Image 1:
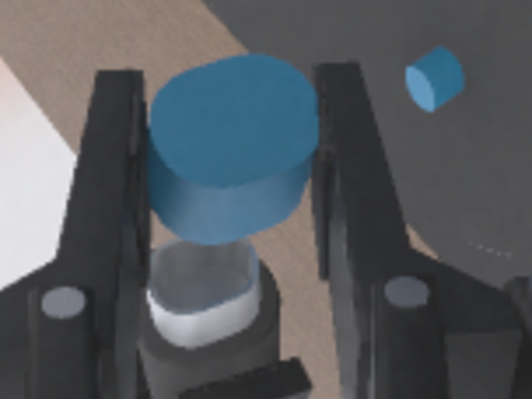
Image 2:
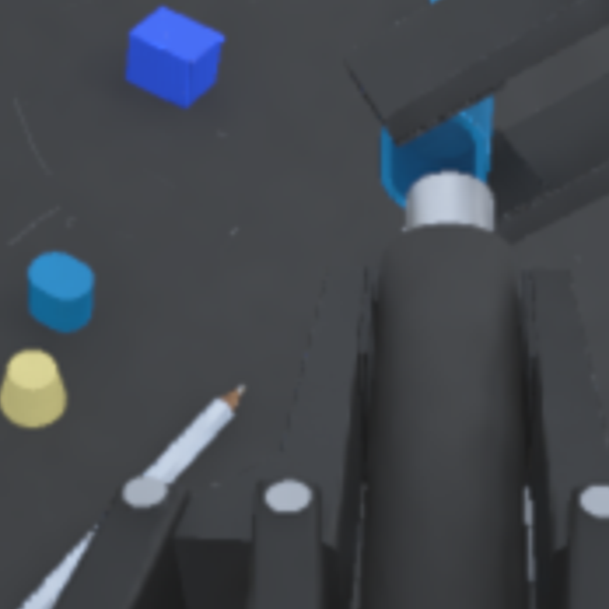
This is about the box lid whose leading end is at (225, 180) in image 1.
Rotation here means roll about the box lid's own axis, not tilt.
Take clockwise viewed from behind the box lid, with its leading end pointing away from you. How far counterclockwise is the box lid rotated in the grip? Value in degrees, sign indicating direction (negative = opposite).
21

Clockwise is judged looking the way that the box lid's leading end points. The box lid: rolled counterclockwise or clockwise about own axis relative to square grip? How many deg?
counterclockwise, 21°

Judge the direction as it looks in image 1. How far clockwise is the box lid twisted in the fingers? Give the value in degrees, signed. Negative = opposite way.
-21
